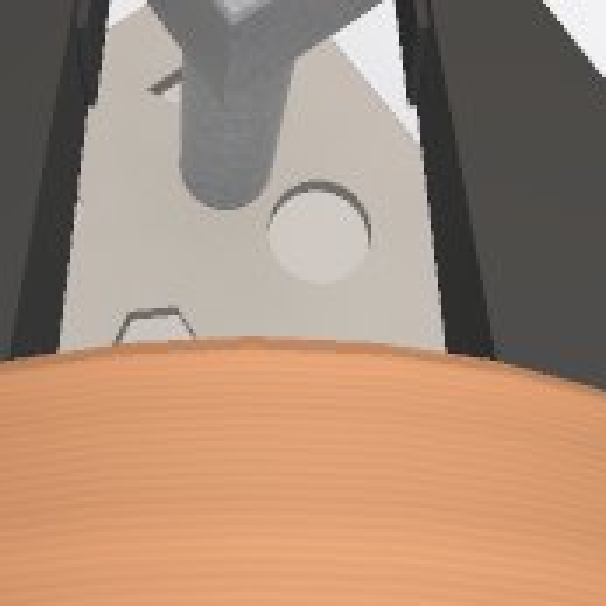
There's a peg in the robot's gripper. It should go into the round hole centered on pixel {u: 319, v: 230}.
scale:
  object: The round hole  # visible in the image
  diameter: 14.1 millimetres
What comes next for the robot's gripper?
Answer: Swing the peg's back end 3° left, pivoting on its tip. Shift the peg 13.1 mm right and 5.6 mm to the near side. Then push it straight in.
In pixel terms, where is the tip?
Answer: [225, 164]
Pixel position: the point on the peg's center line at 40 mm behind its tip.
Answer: [240, 40]
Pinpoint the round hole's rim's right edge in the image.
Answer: [370, 233]
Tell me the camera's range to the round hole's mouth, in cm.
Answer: 17.9 cm
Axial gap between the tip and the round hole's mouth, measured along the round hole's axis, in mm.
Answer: 8.9 mm
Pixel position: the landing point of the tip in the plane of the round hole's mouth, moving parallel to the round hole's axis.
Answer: [226, 185]
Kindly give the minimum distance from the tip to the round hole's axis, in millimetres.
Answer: 14.3 mm
